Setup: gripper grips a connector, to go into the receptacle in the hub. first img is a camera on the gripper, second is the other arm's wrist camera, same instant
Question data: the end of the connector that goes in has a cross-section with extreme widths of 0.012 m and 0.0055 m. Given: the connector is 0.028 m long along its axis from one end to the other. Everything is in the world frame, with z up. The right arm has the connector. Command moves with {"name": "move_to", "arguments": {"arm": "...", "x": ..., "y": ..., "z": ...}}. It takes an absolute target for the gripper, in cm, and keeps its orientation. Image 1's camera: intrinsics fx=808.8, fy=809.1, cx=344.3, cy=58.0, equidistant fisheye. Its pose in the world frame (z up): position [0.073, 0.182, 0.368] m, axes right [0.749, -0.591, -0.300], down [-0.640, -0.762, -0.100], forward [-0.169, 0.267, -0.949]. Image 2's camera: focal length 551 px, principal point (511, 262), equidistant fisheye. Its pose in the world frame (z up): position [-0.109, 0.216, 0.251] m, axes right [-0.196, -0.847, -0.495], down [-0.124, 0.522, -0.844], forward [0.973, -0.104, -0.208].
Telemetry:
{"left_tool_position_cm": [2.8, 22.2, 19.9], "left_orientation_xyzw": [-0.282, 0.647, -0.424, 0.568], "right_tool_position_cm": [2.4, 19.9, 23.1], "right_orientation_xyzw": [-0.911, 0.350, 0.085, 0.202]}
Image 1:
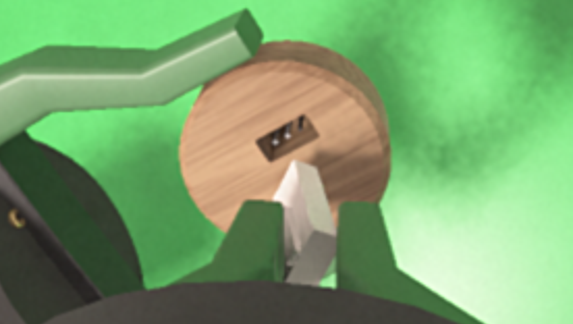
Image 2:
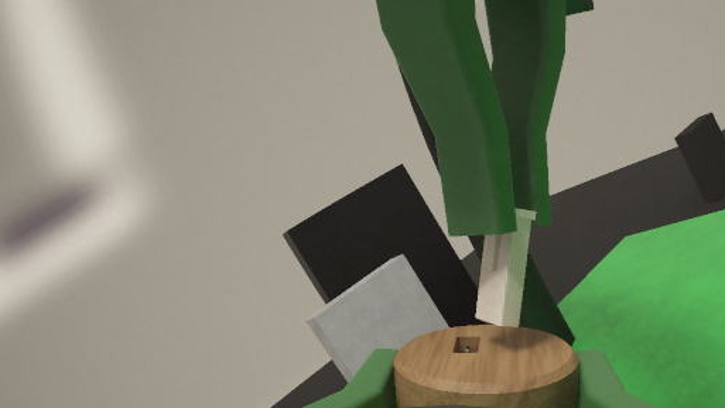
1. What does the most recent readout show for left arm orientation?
[-0.282, 0.647, -0.424, 0.568]

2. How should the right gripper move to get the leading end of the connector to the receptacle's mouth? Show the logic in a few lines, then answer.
Now at [2.4, 19.9, 23.1]
Move by [0.4, 0.9, -0.2]
x: 2.4 + 0.4 = 2.8
y: 19.9 + 0.9 = 20.8
z: 23.1 - 0.2 = 22.9
So: {"name": "move_to", "arguments": {"arm": "right", "x": 2.8, "y": 20.8, "z": 22.9}}
